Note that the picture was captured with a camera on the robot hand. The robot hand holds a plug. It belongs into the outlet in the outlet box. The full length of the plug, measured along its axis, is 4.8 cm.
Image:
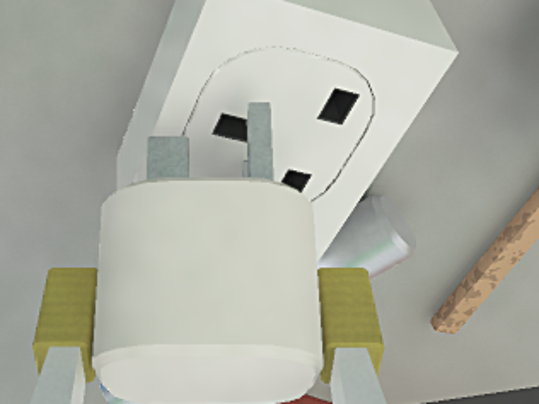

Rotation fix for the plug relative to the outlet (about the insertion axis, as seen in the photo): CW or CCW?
CW
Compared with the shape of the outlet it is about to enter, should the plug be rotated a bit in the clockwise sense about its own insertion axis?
Yes
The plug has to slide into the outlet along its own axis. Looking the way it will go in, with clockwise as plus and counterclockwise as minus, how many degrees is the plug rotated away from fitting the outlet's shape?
-21.2°
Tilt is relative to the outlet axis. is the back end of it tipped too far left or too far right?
left
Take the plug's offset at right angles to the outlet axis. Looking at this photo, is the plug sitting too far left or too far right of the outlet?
It's sitting too far left.
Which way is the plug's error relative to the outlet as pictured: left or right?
Left
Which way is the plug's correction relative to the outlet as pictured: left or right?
Right
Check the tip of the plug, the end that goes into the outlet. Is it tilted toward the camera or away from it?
Toward the camera
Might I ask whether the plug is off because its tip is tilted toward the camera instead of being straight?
Yes
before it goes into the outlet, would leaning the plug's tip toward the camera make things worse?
yes
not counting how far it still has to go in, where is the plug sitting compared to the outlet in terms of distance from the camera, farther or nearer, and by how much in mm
nearer, 5.9 mm
